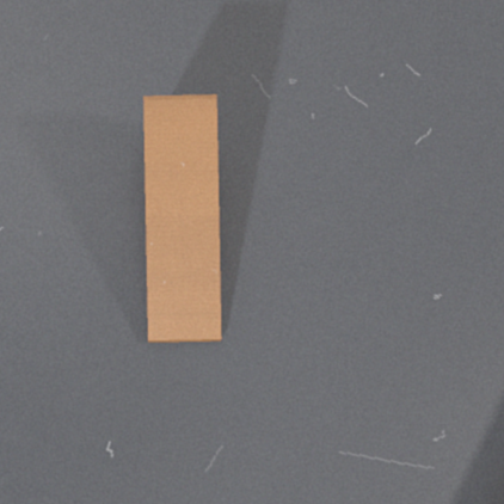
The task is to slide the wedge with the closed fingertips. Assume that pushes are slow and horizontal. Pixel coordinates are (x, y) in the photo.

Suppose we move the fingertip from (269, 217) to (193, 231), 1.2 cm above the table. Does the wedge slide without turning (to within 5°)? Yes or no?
No

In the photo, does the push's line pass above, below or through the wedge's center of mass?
Below it

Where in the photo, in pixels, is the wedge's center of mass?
(180, 195)

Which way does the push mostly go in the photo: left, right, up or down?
left
